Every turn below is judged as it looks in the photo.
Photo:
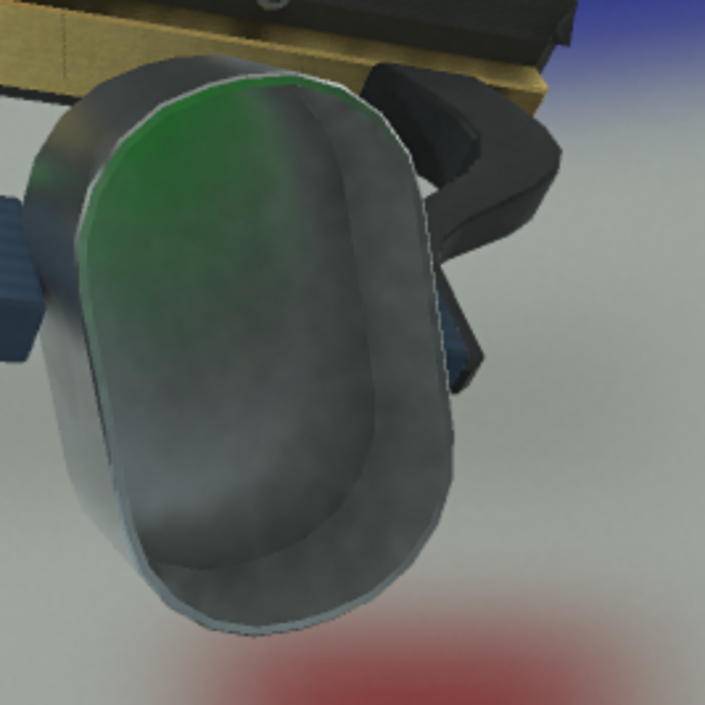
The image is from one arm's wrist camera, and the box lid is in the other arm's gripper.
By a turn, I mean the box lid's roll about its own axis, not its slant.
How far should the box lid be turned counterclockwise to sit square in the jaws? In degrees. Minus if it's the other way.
-21.2

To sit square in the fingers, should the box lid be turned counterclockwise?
No
